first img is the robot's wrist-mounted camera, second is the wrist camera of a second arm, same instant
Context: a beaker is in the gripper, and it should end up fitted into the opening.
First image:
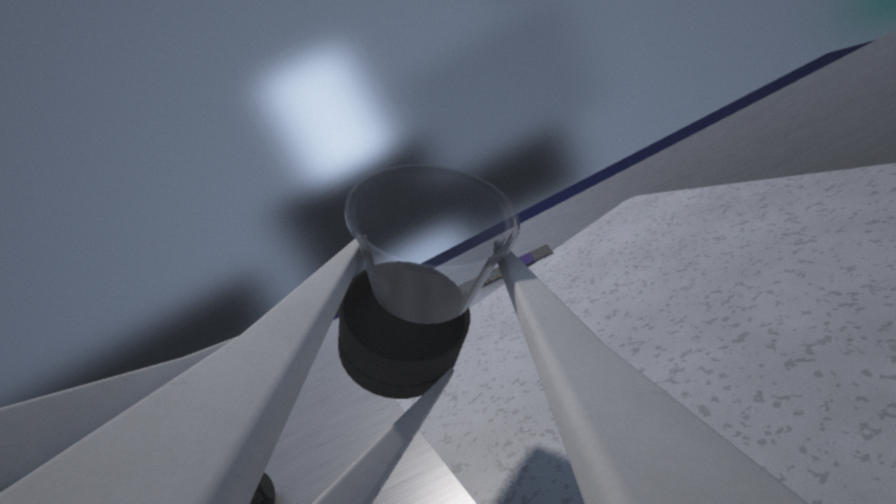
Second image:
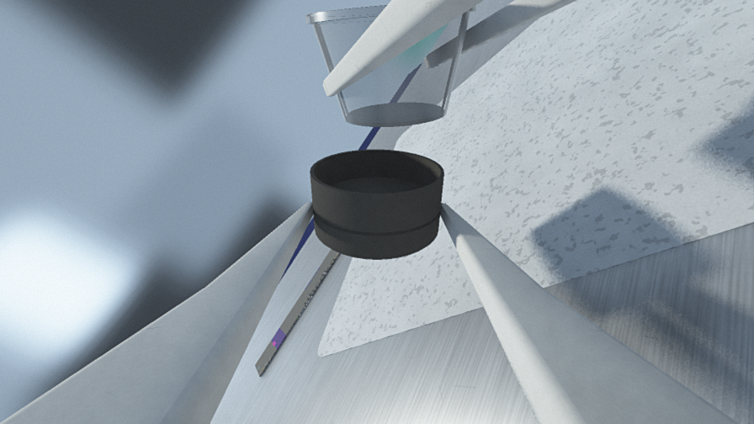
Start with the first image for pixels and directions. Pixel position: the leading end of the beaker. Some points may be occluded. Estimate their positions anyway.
(424, 283)

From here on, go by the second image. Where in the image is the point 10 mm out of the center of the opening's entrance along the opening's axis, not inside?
(377, 140)

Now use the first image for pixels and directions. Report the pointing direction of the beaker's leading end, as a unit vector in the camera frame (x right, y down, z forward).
[-0.14, 0.74, 0.66]

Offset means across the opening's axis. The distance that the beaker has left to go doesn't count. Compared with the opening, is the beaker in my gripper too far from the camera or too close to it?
It's too close to the camera.

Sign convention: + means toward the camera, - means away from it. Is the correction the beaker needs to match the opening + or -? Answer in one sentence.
The correction is -.

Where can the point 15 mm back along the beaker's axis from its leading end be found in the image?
(429, 248)

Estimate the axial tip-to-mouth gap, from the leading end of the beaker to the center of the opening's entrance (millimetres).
19.3

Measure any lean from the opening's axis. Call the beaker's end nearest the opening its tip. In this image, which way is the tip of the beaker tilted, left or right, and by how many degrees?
Right, 4.1 degrees

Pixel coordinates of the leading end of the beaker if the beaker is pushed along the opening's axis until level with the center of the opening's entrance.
(415, 319)

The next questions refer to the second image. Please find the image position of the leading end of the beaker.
(395, 114)

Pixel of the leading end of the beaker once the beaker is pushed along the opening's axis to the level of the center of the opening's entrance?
(393, 170)

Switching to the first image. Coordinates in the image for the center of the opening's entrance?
(406, 307)

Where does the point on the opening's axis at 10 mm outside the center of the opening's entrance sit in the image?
(410, 289)

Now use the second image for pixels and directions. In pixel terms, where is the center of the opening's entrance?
(377, 168)

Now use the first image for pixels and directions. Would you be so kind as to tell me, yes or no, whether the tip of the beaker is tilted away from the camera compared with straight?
No

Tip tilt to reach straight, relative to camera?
2.0° away from the camera.

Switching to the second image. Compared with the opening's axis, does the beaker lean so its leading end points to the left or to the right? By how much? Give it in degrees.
4.5° right

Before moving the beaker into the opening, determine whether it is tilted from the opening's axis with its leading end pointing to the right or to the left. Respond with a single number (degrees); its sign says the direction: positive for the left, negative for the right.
-4.5
